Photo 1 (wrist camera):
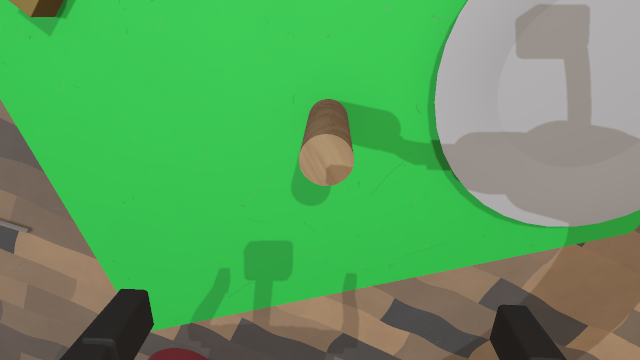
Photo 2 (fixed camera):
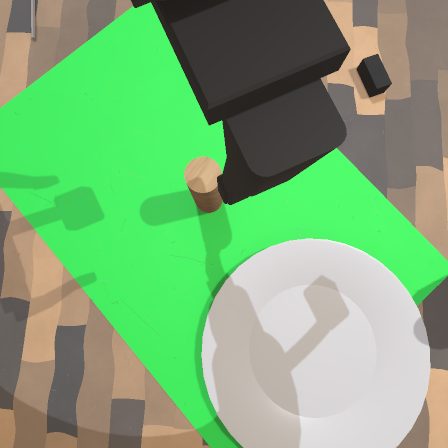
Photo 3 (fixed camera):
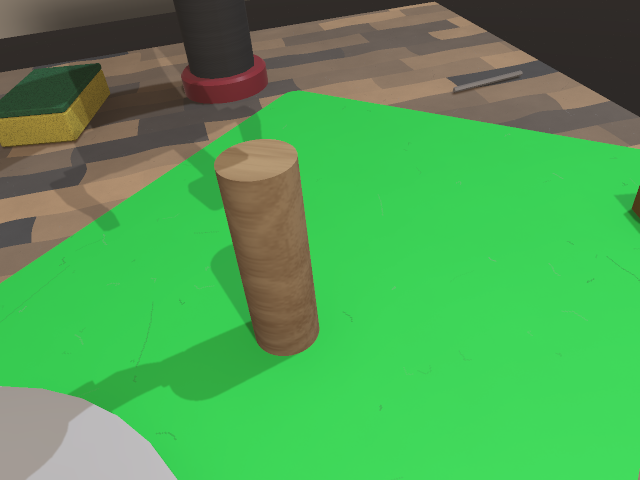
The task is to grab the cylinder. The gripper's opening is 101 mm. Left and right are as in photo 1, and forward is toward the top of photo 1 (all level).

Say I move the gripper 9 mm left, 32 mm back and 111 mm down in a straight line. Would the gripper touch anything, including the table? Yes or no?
No
